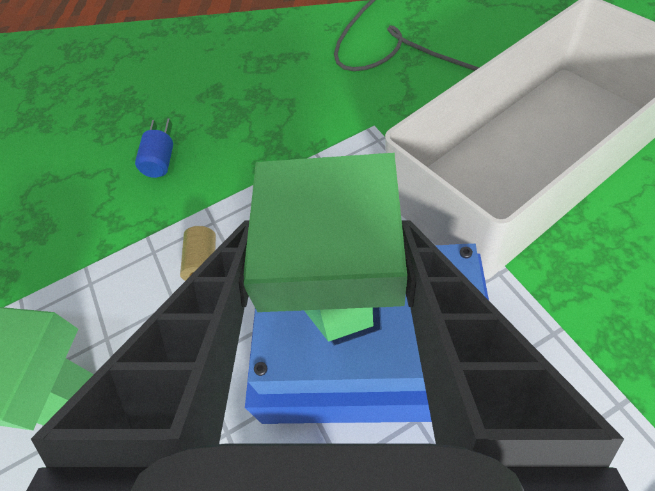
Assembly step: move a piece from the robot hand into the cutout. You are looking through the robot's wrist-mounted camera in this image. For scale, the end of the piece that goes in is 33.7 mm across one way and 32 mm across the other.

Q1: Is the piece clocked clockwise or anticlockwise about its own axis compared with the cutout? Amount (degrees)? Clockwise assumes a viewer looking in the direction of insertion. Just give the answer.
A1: anticlockwise, 0.7°

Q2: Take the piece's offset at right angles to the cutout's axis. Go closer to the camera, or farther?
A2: Farther.

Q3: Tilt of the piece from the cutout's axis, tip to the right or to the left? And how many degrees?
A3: left, 1.0°

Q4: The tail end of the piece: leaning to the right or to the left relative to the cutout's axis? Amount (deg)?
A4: right, 1.0°

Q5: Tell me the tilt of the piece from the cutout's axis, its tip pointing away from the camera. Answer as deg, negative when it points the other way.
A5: 0.3

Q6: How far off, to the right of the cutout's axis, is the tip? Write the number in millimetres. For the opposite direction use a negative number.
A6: -2.9

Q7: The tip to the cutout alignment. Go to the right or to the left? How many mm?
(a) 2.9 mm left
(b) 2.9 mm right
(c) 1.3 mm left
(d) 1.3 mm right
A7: b
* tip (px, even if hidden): [340, 306]
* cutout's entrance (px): [346, 307]
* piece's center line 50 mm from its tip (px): [330, 248]
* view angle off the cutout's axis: 25.4°
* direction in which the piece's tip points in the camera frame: [0.10, 0.53, 0.84]
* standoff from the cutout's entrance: 9.7 mm
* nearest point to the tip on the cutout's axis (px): [345, 298]
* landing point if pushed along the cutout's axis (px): [342, 315]
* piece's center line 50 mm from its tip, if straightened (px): [327, 248]
